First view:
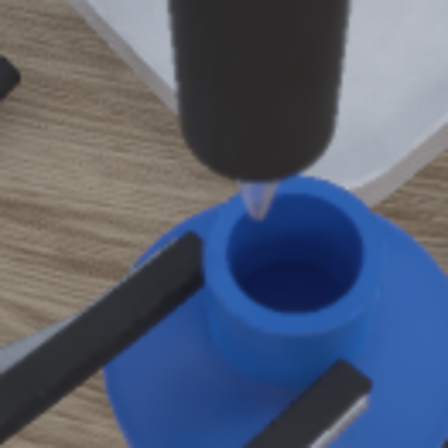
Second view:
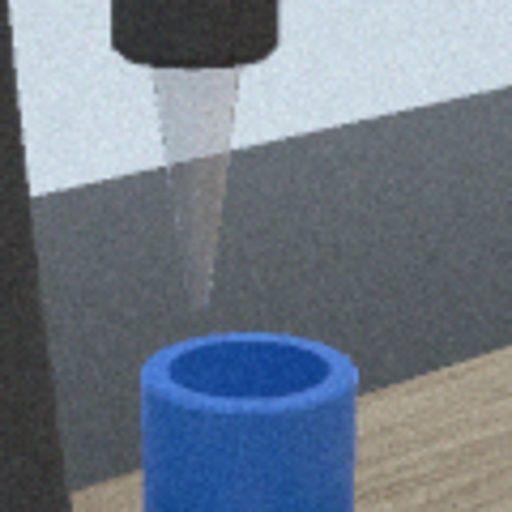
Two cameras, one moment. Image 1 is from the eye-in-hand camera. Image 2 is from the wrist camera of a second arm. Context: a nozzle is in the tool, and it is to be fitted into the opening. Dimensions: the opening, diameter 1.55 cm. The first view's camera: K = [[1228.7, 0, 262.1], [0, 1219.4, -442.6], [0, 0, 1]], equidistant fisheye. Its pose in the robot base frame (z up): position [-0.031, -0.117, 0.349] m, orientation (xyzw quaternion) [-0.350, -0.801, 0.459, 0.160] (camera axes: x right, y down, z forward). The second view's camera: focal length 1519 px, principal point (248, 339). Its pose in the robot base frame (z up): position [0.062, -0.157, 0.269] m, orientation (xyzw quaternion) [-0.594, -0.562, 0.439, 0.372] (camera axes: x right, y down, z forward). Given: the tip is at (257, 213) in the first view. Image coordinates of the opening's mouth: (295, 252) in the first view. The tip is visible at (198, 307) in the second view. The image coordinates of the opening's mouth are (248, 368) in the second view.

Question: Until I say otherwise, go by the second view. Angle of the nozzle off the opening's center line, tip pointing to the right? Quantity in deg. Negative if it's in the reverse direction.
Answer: 0
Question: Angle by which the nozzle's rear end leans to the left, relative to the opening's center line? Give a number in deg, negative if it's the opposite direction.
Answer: 0
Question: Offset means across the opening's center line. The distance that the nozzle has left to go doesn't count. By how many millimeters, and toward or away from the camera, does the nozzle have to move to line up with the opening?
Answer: 1.2 mm away from the camera.
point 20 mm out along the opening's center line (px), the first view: (300, 182)
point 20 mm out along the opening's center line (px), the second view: (248, 161)
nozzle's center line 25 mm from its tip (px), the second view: (195, 35)
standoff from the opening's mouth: 6.5 mm
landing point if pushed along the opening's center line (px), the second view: (199, 373)
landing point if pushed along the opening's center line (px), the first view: (257, 234)
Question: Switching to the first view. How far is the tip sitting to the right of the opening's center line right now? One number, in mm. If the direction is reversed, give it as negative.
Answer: -4.4
